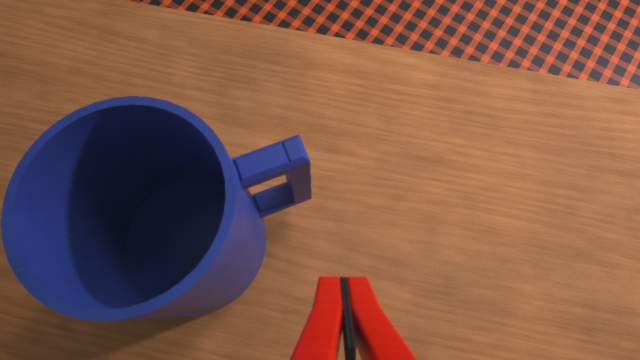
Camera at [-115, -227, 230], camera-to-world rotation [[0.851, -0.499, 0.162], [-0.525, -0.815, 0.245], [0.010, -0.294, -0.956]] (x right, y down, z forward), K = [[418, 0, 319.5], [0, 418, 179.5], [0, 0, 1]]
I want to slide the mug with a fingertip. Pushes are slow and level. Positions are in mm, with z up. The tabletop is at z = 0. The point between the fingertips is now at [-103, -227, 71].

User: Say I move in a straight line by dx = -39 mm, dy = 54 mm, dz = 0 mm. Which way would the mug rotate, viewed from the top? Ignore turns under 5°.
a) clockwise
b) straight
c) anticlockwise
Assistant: b

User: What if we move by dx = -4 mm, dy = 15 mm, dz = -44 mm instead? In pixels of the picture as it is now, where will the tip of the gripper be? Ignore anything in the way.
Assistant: [313, 269]

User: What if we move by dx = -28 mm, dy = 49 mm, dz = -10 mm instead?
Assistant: [218, 222]
